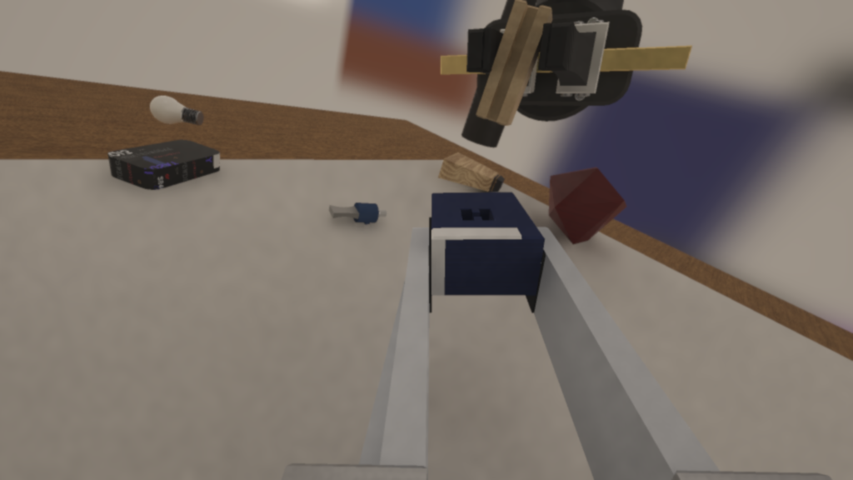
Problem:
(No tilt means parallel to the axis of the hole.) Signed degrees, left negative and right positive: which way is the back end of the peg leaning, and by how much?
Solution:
+17°
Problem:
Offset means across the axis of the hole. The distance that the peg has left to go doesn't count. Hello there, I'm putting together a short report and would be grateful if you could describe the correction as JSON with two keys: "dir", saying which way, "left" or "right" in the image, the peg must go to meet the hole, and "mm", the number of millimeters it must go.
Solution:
{"dir": "left", "mm": 3}
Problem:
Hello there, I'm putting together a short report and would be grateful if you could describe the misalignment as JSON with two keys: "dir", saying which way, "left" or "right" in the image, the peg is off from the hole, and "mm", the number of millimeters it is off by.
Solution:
{"dir": "right", "mm": 3}
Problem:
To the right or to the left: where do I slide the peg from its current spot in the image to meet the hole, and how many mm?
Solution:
To the left, 3 mm
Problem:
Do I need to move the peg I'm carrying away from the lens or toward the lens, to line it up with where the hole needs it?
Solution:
I need to move it toward the lens.
